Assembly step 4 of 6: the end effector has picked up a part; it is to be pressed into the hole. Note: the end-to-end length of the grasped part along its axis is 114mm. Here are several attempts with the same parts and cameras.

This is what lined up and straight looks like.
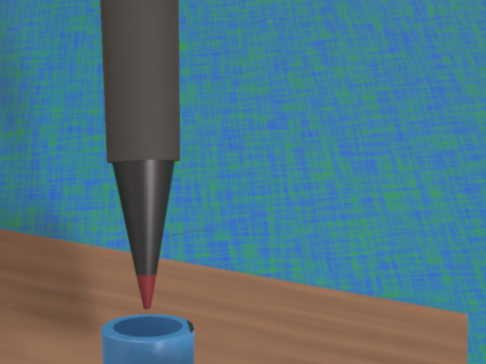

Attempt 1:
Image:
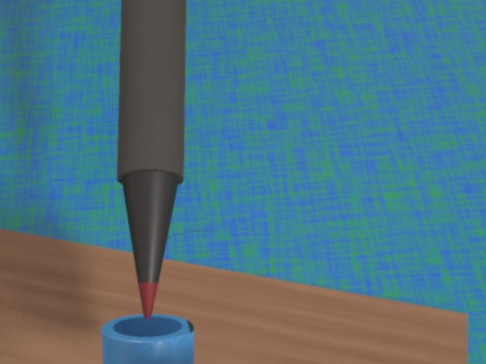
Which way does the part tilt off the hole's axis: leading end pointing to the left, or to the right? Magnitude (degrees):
Left, 3°
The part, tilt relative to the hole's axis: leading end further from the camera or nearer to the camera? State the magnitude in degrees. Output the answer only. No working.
Nearer, 17°
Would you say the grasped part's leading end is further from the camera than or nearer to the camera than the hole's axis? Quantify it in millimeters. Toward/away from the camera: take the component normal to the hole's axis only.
0.0 mm
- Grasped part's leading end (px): (147, 318)

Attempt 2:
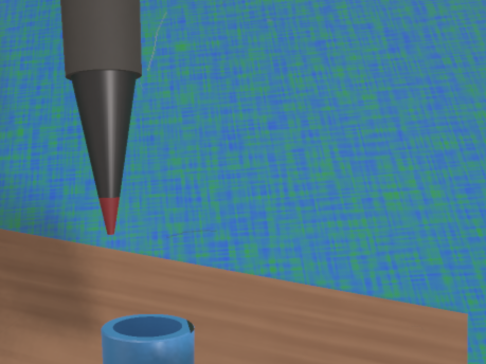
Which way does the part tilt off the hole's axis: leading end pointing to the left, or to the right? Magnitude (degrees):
0°
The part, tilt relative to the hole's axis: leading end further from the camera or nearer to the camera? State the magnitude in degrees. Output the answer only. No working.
Further, 2°
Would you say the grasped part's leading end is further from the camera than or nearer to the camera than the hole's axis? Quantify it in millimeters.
Further, 1.6 mm
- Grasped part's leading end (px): (110, 234)
